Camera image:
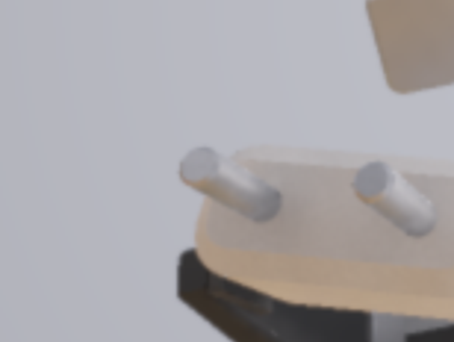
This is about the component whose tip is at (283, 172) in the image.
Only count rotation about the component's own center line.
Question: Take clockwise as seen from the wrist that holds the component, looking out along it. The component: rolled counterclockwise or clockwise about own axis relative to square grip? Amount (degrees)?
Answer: Counterclockwise, 17 degrees
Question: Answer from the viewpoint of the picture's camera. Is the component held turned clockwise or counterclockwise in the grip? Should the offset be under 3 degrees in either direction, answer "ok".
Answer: Clockwise
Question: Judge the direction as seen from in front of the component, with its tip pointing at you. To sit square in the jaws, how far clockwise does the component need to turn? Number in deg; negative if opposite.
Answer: -17
